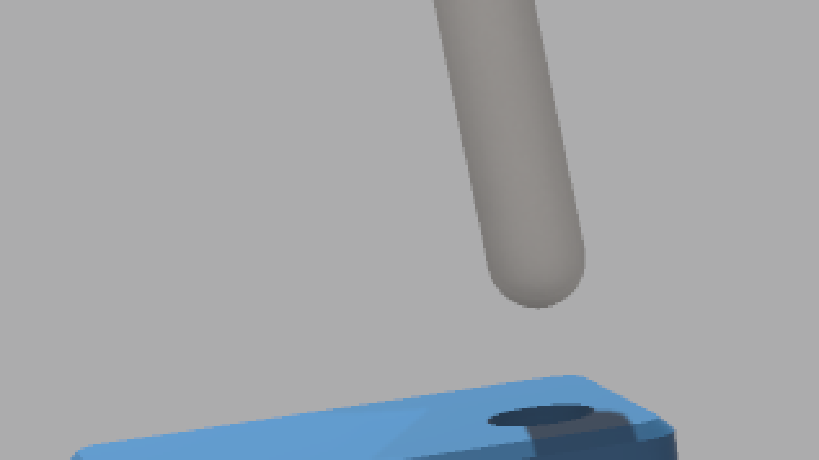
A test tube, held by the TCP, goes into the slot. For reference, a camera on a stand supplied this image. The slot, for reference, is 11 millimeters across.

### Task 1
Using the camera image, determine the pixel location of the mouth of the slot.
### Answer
[541, 415]
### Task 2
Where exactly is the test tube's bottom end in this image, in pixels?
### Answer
[546, 306]
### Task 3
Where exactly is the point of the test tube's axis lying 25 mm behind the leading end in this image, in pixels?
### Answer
[497, 66]
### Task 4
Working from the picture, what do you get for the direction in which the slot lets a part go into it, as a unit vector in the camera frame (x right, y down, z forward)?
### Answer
[0.11, 0.99, 0.07]
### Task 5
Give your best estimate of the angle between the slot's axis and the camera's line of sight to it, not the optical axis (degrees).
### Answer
80°
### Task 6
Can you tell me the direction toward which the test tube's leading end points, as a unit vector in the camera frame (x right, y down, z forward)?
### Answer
[0.20, 0.98, 0.04]
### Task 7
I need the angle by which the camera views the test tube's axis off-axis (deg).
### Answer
83°
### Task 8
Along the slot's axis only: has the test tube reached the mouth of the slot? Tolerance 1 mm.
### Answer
no
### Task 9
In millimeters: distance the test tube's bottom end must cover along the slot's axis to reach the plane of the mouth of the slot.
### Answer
10.8 mm
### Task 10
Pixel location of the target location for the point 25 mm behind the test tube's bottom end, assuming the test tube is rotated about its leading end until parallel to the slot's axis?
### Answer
[518, 63]
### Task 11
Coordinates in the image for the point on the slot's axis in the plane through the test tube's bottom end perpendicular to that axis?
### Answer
[529, 311]
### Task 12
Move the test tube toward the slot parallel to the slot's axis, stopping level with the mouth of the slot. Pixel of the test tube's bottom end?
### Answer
[557, 410]
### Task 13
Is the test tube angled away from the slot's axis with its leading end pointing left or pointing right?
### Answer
right
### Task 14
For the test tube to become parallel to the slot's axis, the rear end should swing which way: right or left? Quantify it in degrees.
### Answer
right, 5°
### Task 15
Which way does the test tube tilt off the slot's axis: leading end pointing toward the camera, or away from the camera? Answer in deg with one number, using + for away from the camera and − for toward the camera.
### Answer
-2
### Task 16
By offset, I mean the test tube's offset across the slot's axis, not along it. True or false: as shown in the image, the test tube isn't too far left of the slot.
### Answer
True
